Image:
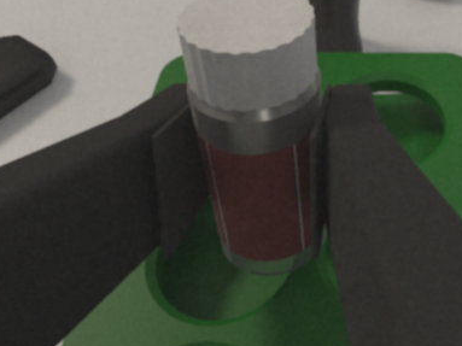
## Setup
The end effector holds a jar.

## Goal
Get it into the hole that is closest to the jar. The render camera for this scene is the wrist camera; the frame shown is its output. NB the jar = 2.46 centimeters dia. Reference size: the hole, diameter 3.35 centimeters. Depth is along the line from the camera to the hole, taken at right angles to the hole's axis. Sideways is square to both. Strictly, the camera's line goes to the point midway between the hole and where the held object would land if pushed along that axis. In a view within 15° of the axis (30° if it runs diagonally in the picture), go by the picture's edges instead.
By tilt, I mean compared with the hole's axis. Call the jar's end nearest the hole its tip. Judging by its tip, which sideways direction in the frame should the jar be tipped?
Right
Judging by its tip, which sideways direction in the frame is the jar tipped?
Left
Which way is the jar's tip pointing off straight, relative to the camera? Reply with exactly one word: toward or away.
toward
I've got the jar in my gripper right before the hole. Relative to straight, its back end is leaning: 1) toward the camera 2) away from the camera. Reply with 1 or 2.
2
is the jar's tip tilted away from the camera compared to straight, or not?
no
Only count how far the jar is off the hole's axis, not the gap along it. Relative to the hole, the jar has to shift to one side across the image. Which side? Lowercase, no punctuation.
left
